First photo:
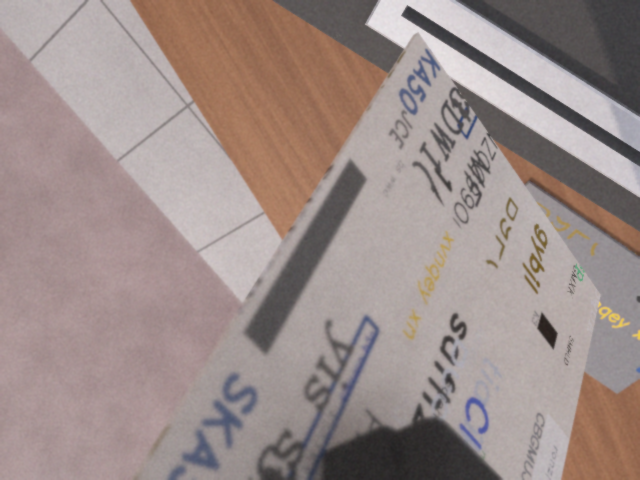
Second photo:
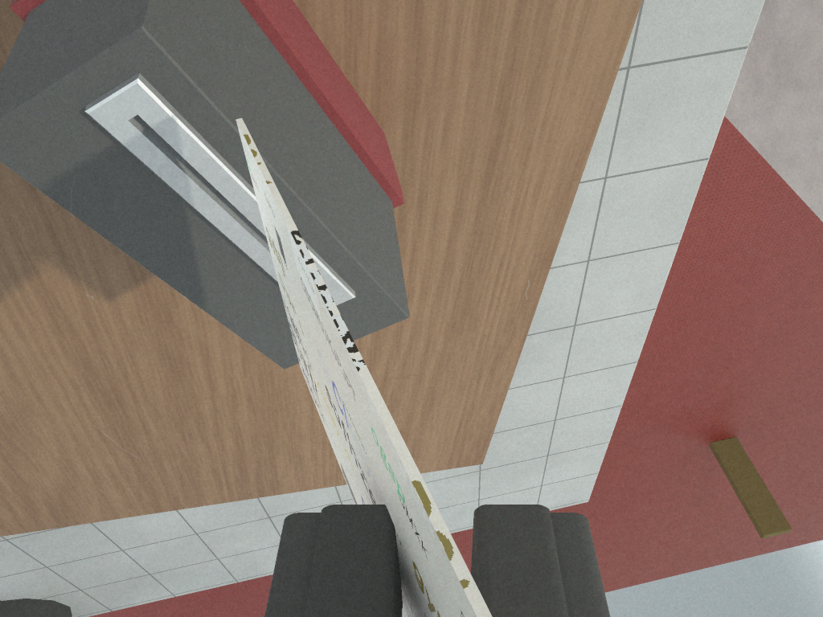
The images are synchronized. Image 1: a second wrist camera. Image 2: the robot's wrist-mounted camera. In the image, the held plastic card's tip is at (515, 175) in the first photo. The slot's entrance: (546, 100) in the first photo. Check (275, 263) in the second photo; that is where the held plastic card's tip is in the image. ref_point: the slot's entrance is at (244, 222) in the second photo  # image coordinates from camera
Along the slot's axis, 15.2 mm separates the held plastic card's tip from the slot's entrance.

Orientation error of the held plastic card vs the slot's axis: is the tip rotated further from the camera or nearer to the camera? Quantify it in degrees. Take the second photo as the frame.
Further, 12°

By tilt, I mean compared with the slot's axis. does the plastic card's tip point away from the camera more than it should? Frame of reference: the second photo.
yes
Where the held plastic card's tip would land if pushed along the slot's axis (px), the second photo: (276, 203)

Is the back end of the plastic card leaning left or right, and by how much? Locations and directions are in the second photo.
Right, 14°

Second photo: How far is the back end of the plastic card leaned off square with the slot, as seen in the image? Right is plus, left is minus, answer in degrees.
14°
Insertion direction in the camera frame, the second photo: [-0.12, -0.78, 0.61]
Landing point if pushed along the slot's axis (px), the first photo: (520, 139)

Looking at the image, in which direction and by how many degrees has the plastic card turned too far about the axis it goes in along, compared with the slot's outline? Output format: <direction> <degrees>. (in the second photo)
clockwise 26

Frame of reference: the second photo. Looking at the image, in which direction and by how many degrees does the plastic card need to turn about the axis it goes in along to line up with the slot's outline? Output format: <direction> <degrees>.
counterclockwise 26
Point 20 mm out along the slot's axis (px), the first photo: (544, 145)
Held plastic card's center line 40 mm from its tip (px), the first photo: (437, 387)
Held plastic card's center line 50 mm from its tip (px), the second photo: (379, 503)

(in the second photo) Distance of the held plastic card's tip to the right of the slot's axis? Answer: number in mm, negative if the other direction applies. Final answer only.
6
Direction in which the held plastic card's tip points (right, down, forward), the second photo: [-0.39, -0.62, 0.68]
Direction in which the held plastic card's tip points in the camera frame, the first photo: [0.40, -0.68, 0.62]

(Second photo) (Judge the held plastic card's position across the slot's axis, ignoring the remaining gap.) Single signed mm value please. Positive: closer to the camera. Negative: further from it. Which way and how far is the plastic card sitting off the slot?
5
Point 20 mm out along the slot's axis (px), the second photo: (239, 303)
